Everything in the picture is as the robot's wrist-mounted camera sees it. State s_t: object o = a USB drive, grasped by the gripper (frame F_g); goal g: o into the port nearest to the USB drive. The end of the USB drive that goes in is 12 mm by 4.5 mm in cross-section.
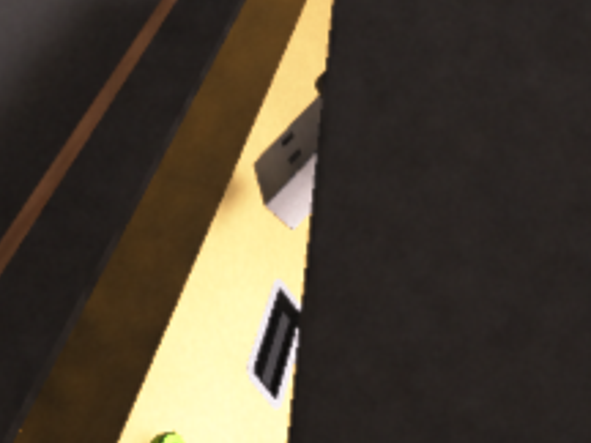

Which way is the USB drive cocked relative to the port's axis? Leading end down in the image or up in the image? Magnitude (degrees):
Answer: 27° down

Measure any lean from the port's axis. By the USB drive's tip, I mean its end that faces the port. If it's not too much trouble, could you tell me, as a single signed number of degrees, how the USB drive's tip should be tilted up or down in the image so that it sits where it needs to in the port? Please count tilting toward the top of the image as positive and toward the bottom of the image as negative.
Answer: +27°

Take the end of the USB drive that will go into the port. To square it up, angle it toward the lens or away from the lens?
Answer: Away from the lens

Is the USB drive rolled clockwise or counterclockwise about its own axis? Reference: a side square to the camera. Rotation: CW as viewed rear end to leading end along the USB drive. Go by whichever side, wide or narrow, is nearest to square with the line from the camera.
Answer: counterclockwise

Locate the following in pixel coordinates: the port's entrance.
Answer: x=277, y=341

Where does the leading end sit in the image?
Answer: x=271, y=196

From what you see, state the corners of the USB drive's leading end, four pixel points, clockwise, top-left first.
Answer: x=250, y=164, x=278, y=187, x=293, y=232, x=262, y=207

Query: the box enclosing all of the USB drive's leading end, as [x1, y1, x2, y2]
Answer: [250, 164, 293, 232]

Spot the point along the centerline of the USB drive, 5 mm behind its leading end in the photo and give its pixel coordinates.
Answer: x=301, y=164

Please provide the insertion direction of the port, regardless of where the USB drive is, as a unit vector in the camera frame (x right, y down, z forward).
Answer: [-0.80, 0.38, 0.46]

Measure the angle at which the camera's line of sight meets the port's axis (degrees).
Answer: 56

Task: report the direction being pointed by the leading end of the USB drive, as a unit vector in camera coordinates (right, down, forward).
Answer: [-0.68, 0.73, 0.08]

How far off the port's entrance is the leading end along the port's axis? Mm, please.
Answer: 4.8 mm

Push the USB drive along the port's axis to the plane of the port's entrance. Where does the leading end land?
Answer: x=237, y=208

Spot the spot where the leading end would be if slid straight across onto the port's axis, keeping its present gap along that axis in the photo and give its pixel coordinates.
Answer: x=313, y=331
